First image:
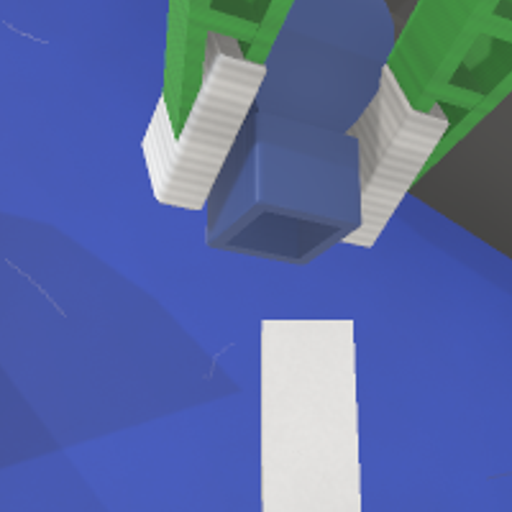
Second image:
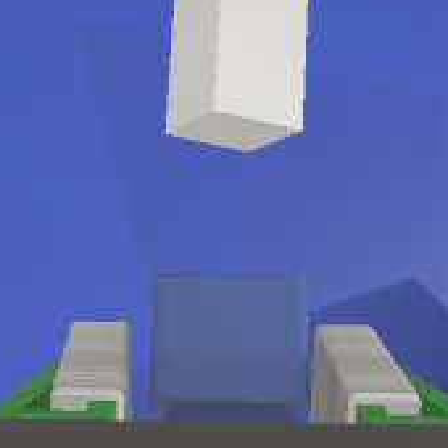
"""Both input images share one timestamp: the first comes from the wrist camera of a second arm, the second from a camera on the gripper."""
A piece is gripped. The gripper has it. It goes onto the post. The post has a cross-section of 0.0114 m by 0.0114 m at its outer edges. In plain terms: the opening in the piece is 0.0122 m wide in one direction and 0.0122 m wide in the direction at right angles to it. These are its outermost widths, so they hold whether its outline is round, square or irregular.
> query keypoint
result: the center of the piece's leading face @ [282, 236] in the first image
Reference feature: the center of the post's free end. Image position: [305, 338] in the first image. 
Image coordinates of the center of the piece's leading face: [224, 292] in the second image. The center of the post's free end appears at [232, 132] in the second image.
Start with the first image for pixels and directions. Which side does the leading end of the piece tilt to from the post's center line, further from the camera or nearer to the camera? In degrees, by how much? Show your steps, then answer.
Leading end at [282, 236]
30 mm back along its center line: [280, 50]
If it were straight, that would be at [279, 64]
The difference has a component of 14.5 px nearer to the camera
At about 4.5 px/mm, that's 14.5 / 4.5 = 3.2 mm
Its tail end leans asin(3.2 / 30) = 6° that way, so its leading end points further from the camera
Final answer: Further, 6 degrees

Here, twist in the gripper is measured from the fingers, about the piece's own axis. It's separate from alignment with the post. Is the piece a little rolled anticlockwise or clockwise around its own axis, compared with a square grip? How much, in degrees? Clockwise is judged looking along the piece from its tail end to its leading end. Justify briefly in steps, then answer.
Across its leading end, its midline runs from [228, 225] to [333, 247]
Square in the fingers, that would run from [228, 225] to [333, 247]
So it's rolled about 0°
Final answer: 0 degrees

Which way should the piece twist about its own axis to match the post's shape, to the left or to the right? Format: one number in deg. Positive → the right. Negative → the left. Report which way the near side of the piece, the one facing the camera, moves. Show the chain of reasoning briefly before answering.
Across its leading end, its midline runs from [228, 225] to [333, 247]
Matched to the post, that would run from [222, 236] to [342, 236]
So it's rolled about 27° to the right
Final answer: -27

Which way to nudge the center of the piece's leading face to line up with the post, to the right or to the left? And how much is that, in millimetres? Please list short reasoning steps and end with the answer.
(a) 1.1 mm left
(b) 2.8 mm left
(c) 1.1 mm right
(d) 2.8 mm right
Leading end at [282, 236], post at [305, 338]
Gap along the axis ≈ 17.7 mm
Pushed straight on, it lands at [284, 351]
Its miss has a component of 21.0 px to the left
Scale that way ≈ 7.52 px/mm
Offset = 21.0 / 7.52 = 2.8 mm
Final answer: d

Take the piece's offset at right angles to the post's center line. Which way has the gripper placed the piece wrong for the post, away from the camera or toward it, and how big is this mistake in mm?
Away from the camera, 4.0 mm.
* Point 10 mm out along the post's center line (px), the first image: [303, 270]
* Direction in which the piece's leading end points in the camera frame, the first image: [0.00, 0.97, -0.26]
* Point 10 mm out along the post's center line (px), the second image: [227, 218]
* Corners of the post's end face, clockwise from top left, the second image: [165, 134], [213, 110], [302, 130], [248, 151]
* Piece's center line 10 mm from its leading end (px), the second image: [224, 379]
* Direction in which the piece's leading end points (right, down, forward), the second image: [0.01, -0.96, 0.29]
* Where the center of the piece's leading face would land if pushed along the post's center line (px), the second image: [233, 144]
